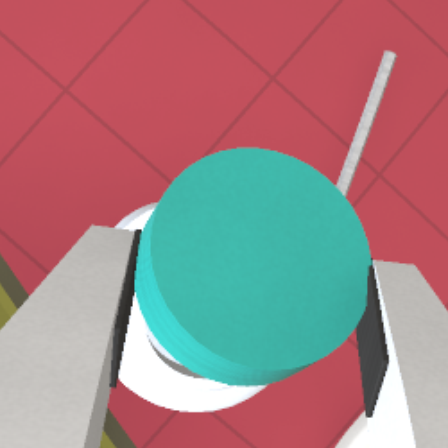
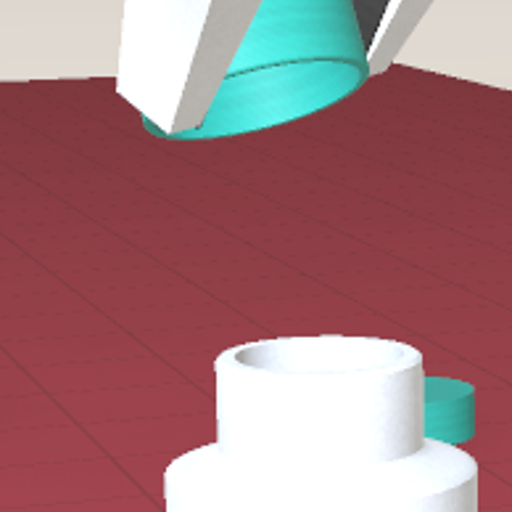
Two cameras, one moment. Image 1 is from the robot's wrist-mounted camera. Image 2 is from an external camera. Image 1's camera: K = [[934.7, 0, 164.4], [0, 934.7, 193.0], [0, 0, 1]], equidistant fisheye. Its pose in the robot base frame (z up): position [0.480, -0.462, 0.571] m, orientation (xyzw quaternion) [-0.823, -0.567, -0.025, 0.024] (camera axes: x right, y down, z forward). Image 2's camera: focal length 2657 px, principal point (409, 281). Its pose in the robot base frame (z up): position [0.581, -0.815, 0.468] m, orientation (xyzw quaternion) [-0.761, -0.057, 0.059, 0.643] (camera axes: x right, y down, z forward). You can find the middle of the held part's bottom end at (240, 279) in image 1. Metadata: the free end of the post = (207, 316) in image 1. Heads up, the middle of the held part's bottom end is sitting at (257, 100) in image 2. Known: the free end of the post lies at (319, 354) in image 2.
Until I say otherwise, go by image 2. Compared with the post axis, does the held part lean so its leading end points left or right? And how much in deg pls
13° right

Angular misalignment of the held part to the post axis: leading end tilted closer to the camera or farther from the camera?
Closer

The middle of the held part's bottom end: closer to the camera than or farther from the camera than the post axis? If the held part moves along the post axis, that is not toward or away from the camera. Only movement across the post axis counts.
Farther

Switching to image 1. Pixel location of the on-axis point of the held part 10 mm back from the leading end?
(262, 257)

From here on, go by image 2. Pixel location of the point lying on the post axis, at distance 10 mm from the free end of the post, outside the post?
(317, 285)

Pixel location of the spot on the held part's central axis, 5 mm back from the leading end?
(249, 67)

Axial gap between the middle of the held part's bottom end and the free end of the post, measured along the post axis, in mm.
36 mm

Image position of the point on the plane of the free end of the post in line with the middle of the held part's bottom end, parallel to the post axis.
(264, 348)

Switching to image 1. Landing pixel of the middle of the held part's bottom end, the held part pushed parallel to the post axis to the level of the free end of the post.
(212, 264)

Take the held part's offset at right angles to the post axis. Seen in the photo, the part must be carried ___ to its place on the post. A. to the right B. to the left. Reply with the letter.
B

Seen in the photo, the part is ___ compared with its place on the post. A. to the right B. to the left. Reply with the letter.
A
